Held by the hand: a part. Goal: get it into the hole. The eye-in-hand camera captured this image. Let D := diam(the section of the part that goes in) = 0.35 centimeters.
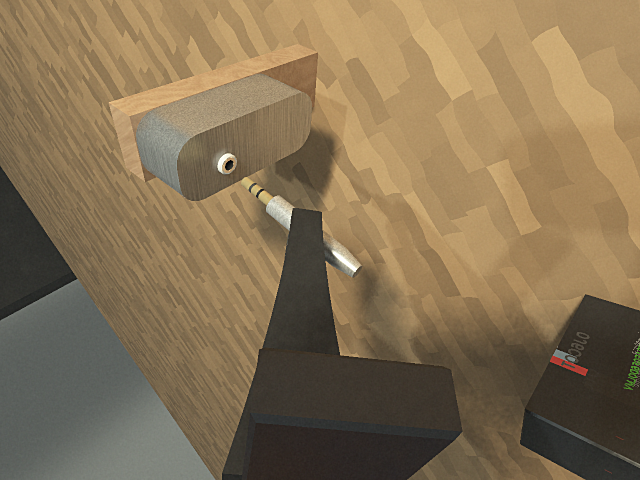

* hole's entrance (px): (229, 165)
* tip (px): (244, 180)
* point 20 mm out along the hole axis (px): (270, 191)
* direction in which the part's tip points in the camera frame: [-0.73, -0.58, 0.36]

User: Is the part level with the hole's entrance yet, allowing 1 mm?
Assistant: no
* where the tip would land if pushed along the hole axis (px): (224, 167)

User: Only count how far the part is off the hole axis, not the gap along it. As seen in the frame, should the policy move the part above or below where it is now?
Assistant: Above

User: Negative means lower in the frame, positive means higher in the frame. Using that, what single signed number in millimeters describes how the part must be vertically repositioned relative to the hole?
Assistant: +1.6 mm

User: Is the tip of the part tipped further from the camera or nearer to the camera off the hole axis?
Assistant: nearer

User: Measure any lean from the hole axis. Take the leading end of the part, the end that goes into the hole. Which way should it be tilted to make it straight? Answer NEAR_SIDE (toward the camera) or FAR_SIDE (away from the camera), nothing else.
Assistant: FAR_SIDE

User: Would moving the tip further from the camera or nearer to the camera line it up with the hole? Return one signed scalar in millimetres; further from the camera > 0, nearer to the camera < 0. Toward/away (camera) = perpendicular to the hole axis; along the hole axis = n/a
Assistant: 1.3
